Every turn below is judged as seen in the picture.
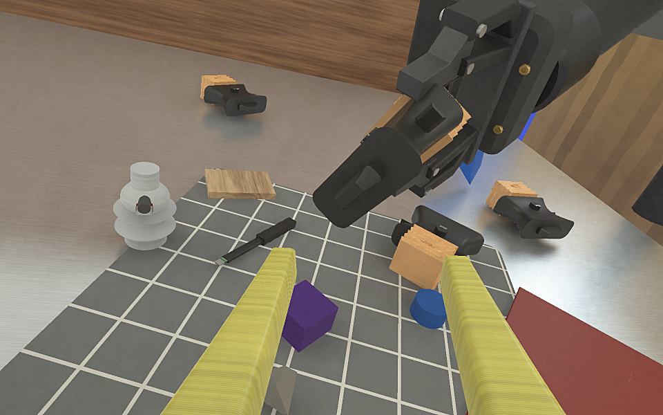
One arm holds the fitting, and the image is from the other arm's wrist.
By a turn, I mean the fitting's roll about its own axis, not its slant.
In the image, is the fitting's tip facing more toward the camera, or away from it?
Toward
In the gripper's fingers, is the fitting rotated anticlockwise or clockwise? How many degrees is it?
28.7 degrees clockwise
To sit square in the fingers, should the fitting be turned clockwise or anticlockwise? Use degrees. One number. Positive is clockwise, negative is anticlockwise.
-28.7
